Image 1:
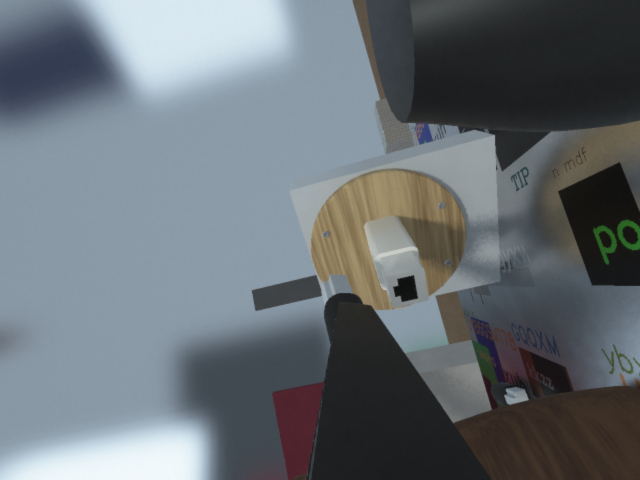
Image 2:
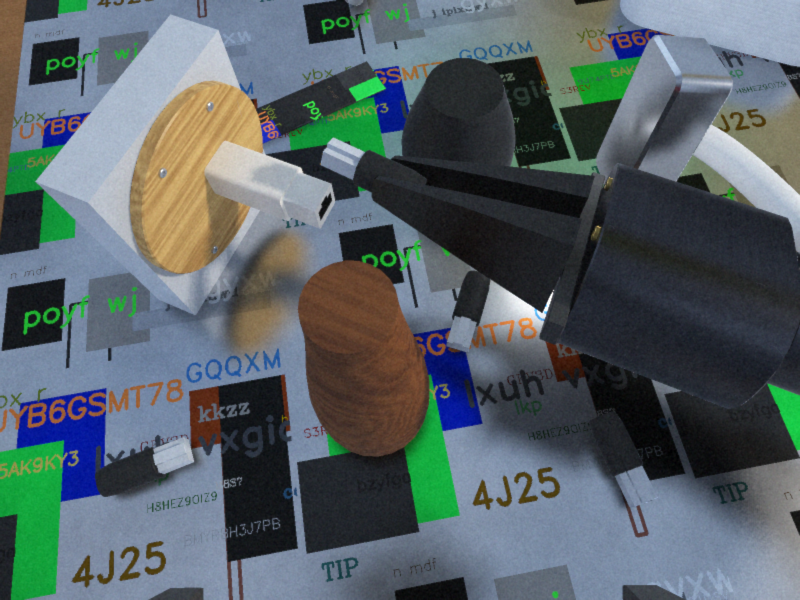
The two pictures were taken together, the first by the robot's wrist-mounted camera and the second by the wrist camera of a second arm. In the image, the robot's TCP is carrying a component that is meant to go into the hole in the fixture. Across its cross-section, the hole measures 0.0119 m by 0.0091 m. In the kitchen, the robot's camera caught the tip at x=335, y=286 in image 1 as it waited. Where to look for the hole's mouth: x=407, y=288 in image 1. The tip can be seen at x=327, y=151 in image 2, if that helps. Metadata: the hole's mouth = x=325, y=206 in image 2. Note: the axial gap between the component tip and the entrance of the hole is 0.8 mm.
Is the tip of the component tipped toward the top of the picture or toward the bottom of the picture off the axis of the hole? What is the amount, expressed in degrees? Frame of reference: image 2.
5° up
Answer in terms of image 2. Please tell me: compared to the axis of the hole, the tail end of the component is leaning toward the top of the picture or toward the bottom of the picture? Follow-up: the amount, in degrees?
5° down
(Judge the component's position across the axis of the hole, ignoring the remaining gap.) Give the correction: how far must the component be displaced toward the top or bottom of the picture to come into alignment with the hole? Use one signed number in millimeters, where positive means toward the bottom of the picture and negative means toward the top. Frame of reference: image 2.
+22 mm
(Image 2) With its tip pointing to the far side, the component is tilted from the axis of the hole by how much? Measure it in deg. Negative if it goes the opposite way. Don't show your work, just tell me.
-6
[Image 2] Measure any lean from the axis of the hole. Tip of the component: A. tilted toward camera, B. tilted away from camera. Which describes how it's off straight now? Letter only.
A
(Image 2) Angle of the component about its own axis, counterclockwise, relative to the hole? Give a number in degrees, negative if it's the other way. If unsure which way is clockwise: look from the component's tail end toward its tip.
-23
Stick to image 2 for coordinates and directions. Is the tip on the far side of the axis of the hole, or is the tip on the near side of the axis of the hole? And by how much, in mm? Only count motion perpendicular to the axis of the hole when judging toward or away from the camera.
20 mm to the near side
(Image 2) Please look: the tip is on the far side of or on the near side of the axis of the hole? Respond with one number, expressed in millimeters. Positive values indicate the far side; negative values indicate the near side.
-20
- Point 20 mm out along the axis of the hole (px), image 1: x=421, y=320
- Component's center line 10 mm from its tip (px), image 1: x=340, y=301
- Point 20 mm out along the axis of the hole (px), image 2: x=365, y=221
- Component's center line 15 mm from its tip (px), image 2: x=360, y=166
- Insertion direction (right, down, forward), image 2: [-0.92, -0.36, 0.17]
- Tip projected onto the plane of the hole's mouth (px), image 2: x=326, y=150
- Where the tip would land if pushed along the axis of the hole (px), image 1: x=335, y=285
